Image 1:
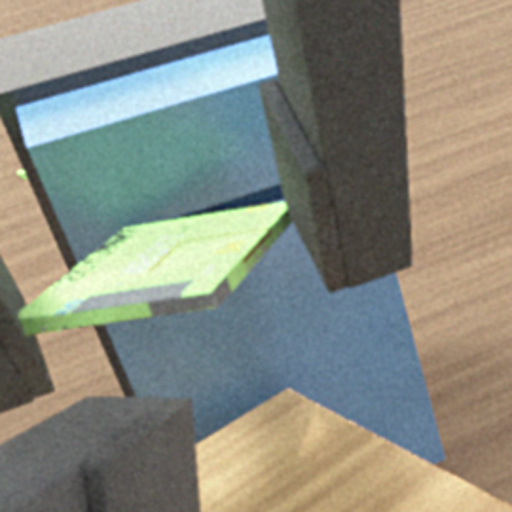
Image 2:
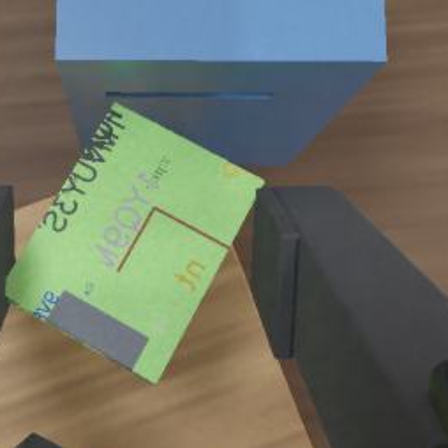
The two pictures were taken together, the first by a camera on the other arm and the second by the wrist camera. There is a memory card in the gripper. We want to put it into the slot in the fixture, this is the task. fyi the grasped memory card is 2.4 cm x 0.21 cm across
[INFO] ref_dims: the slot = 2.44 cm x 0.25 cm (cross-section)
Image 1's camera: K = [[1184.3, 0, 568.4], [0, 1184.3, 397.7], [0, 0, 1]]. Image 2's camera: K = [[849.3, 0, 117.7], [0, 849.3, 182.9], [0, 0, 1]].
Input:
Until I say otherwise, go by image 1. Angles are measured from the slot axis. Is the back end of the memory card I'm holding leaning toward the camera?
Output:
Yes.

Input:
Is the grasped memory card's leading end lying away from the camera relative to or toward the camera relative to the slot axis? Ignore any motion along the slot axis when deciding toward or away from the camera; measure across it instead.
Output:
Toward

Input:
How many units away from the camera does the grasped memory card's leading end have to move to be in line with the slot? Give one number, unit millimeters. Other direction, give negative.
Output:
2

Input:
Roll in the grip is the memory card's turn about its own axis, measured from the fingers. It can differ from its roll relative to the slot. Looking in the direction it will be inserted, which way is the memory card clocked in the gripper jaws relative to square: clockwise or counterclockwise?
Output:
Clockwise

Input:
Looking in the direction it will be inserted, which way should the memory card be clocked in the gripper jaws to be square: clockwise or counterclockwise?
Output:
Counterclockwise
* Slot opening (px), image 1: [206, 217]
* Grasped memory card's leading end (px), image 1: [210, 221]
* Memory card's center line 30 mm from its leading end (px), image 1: [119, 307]
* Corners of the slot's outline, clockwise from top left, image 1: [116, 238], [287, 182], [291, 198], [123, 253]
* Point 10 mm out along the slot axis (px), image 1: [221, 243]
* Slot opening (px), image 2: [188, 95]
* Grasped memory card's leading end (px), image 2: [188, 142]
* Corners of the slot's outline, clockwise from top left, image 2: [105, 92], [273, 93], [270, 98], [105, 97]
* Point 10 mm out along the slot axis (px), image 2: [188, 162]
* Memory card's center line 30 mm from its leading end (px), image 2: [83, 326]
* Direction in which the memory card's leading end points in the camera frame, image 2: [0.49, -0.82, 0.29]
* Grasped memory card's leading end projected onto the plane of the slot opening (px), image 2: [188, 90]
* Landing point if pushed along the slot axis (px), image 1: [199, 202]
